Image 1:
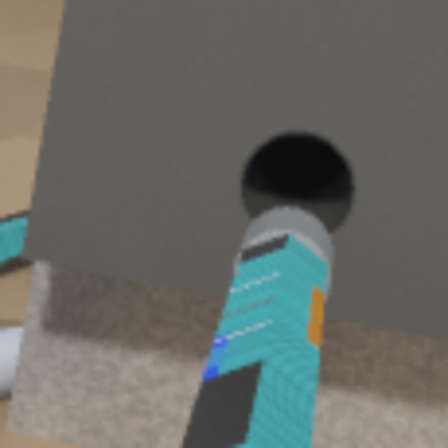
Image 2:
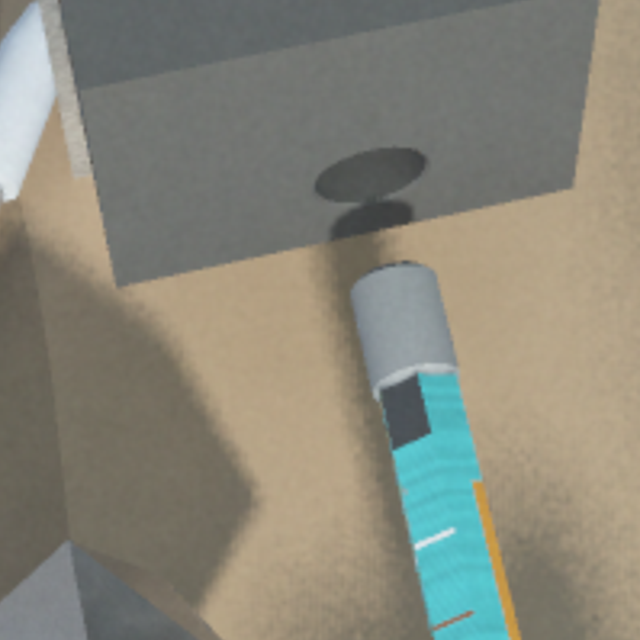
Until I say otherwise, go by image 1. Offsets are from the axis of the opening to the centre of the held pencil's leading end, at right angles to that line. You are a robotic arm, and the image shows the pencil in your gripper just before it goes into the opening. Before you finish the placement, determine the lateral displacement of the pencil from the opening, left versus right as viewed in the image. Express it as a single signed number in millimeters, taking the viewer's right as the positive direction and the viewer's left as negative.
-1 mm
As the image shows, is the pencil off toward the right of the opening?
No
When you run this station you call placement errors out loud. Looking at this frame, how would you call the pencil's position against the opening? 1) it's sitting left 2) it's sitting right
1
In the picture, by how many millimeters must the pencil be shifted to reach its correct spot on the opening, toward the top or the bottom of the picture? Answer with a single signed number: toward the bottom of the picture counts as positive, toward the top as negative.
-5 mm
